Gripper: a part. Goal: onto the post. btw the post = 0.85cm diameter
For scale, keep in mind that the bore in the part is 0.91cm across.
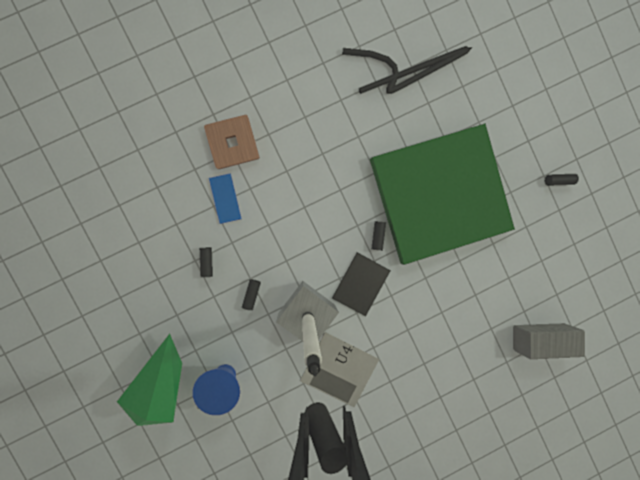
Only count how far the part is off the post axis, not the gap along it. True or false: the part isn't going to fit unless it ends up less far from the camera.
True
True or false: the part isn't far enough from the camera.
False
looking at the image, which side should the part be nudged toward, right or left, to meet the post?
right
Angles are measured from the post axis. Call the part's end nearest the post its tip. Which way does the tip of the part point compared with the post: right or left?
Left
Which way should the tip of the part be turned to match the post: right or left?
Right
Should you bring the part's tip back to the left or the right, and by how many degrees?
The right, 11°
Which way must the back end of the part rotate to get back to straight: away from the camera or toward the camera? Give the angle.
Toward the camera, 10°
